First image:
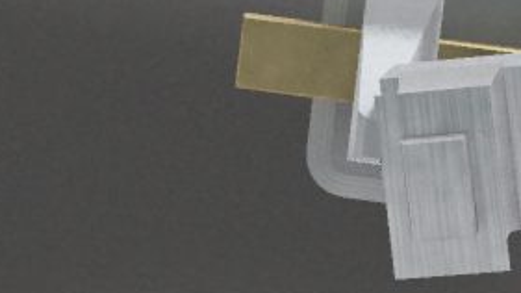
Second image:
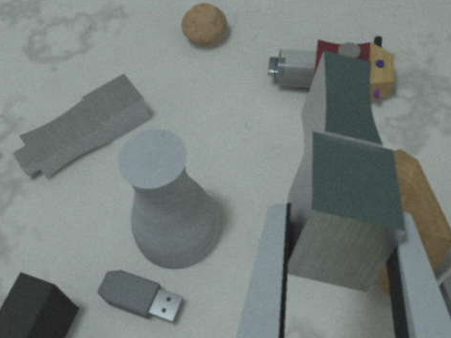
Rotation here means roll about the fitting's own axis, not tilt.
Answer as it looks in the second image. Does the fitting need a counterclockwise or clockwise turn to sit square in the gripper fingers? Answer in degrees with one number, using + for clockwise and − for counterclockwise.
-13
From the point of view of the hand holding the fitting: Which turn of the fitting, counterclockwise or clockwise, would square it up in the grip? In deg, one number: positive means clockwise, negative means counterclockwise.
-13
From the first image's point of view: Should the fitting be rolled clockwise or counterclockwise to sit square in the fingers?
Clockwise
